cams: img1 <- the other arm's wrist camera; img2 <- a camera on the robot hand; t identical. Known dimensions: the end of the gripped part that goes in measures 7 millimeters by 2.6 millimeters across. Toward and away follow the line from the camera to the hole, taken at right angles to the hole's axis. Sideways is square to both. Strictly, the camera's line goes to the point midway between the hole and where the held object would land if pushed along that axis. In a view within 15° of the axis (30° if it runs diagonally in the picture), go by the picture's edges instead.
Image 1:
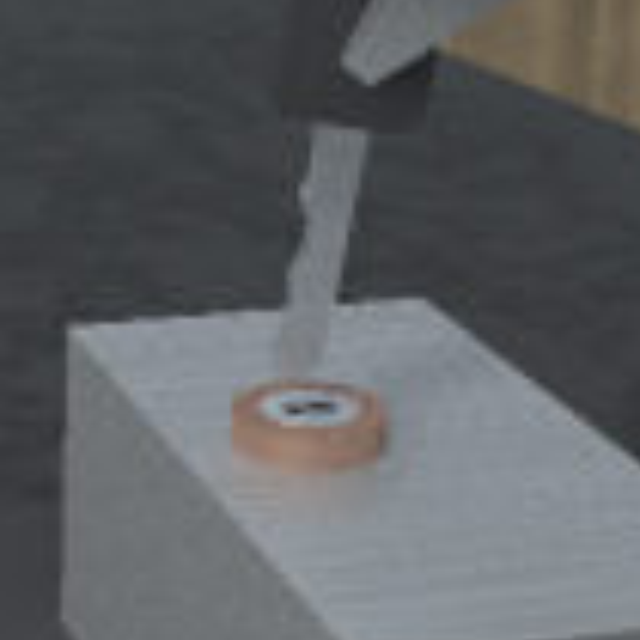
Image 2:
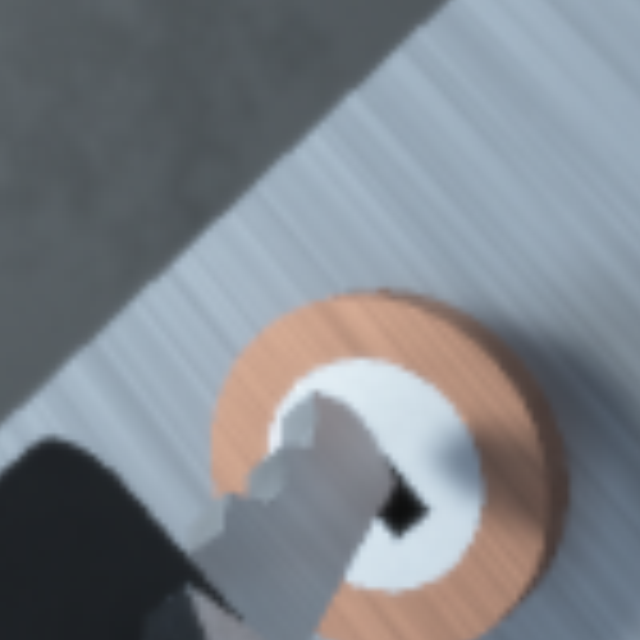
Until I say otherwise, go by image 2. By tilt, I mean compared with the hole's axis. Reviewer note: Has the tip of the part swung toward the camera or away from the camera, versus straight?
The tip has swung 5° away from the camera.
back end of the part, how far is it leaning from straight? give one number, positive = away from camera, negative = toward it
-5°
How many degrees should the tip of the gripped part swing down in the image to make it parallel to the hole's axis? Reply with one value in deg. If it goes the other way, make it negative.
10
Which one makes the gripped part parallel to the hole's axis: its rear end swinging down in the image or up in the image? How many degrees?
10° up
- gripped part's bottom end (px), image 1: (289, 377)
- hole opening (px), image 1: (309, 408)
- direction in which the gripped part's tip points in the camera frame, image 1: [-0.19, 0.98, 0.09]
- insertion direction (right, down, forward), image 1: [-0.03, 0.98, 0.19]
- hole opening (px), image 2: (372, 473)
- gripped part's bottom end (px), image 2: (343, 431)
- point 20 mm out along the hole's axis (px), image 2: (246, 532)
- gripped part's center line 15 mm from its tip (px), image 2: (292, 508)
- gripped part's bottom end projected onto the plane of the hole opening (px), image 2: (364, 422)
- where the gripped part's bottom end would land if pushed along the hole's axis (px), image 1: (288, 405)
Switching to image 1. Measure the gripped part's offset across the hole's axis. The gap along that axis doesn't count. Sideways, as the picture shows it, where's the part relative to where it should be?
Too far left
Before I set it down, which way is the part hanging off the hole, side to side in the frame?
Left
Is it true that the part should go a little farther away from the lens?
No
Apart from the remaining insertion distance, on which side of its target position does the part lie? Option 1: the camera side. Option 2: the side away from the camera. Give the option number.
2
